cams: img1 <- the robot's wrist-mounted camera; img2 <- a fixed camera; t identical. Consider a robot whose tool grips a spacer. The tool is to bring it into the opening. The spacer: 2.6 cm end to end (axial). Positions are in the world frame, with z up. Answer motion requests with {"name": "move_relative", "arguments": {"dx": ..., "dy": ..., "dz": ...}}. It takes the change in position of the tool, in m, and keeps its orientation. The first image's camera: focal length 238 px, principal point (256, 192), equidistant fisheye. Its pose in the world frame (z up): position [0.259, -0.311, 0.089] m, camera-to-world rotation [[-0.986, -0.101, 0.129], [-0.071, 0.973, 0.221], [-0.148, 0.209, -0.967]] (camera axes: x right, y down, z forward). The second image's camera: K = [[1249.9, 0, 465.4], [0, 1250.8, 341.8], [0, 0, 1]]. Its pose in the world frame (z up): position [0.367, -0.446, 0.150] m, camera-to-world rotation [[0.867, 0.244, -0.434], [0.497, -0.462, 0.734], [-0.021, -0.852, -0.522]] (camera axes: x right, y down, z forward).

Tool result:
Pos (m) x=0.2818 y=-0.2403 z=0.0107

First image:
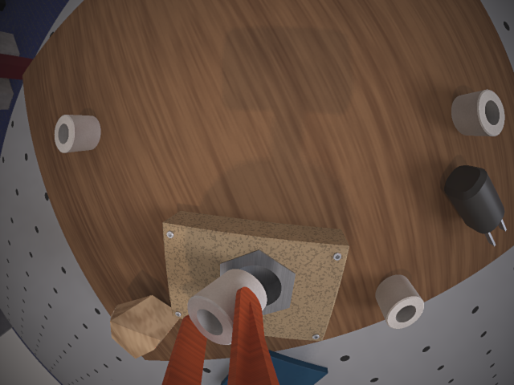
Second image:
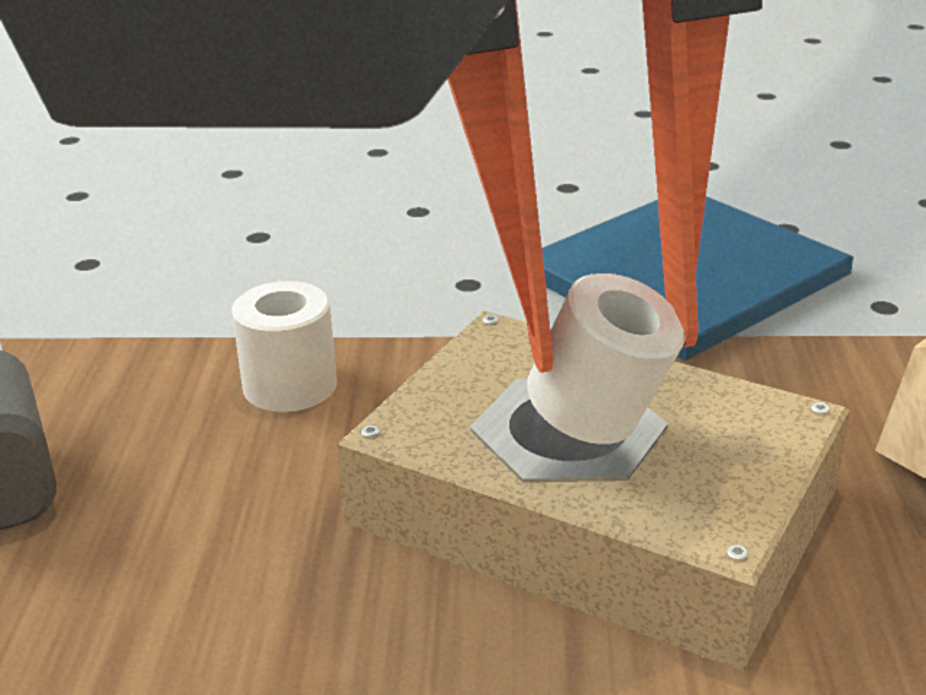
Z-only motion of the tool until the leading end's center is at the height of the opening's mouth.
{"name": "move_relative", "arguments": {"dx": 0.0000, "dy": 0.0000, "dz": -0.0103}}
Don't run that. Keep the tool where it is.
{"name": "move_relative", "arguments": {"dx": 0.0000, "dy": 0.0000, "dz": 0.0000}}
